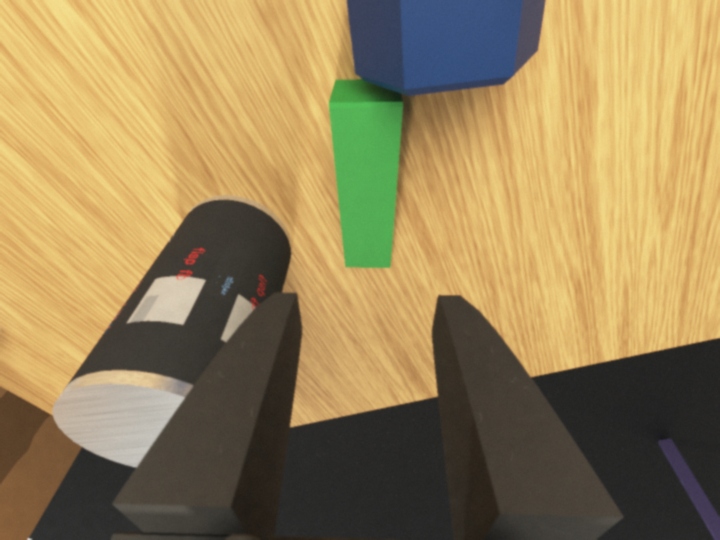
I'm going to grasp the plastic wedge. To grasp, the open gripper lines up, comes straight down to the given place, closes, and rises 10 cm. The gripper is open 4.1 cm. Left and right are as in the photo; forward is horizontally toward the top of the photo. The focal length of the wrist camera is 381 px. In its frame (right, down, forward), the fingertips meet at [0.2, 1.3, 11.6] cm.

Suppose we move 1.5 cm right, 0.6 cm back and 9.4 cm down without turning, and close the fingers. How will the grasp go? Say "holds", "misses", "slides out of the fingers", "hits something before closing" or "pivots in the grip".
hits something before closing
